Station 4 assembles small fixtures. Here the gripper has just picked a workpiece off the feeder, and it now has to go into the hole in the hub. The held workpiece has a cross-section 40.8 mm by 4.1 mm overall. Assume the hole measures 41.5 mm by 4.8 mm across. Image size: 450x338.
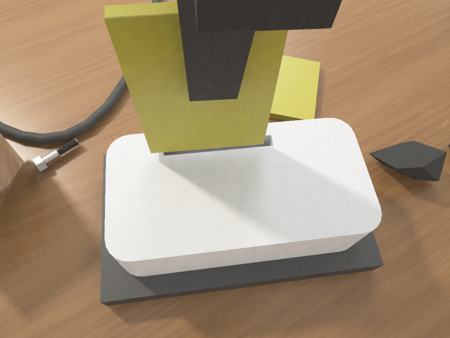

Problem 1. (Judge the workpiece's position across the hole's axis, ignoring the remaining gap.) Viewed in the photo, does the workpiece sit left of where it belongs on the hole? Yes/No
Yes
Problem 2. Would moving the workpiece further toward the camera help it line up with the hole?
No
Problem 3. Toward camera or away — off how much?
1.9 mm toward the camera.
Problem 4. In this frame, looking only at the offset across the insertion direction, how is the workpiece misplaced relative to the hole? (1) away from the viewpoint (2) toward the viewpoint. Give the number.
2
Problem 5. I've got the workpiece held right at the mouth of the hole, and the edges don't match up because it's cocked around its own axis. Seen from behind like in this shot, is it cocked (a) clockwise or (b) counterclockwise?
a
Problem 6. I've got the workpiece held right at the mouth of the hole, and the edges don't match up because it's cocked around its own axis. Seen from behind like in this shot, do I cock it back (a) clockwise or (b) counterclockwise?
b
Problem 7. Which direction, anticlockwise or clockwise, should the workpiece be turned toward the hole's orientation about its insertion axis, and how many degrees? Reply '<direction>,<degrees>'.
anticlockwise,2
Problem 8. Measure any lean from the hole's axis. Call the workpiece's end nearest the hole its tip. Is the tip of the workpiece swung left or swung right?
It's swung right.
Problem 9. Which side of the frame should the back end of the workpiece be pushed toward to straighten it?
Right
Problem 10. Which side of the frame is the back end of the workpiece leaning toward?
Left
